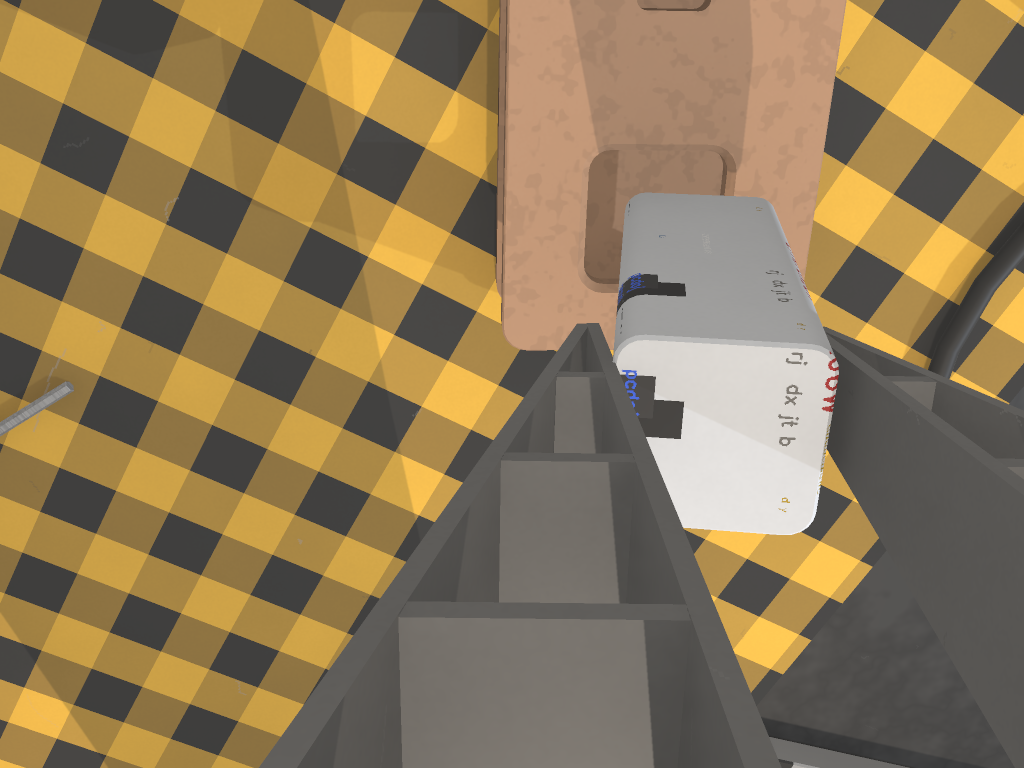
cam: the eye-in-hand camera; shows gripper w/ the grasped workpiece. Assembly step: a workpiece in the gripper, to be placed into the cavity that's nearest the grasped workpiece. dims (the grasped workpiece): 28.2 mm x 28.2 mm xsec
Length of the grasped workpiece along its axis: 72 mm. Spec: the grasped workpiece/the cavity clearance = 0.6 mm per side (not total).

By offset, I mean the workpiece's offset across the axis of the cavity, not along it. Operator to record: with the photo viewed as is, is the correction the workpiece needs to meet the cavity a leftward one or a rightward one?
Leftward

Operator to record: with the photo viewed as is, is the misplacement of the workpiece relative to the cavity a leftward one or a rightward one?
Rightward

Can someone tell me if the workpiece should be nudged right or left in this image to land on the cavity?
It should be nudged left.

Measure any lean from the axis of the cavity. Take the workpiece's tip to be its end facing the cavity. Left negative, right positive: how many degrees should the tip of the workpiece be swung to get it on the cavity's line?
-10.3°

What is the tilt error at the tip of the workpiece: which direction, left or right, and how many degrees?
Right, 10.3°

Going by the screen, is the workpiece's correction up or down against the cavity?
The correction is up on the screen.

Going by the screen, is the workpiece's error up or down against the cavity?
The error is down on the screen.

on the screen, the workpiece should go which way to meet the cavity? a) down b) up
b
